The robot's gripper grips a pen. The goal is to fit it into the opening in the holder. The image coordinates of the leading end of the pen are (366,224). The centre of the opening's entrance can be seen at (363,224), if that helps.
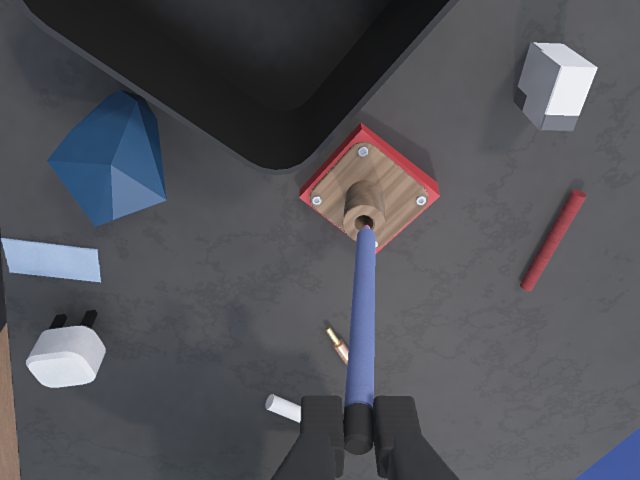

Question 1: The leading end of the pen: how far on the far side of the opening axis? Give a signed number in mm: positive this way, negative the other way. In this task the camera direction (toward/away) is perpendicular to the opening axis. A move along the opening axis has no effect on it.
-4.4

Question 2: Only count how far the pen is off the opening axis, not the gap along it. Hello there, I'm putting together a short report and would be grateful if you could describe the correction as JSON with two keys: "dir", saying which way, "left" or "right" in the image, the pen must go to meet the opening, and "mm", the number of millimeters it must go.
{"dir": "left", "mm": 1.4}

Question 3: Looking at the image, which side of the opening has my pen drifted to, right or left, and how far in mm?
Right, 1.4 mm

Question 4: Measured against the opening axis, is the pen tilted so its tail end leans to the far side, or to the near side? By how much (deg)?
0.0 degrees
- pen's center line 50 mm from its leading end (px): (364,287)
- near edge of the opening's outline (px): (364,215)
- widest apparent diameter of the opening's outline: 19 px
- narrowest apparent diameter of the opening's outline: 16 px
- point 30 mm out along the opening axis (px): (361,257)
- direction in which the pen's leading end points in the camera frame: [0.10, -0.52, 0.85]
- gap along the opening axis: 7.7 mm
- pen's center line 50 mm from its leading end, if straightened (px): (364,287)
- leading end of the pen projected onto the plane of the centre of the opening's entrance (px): (367,216)
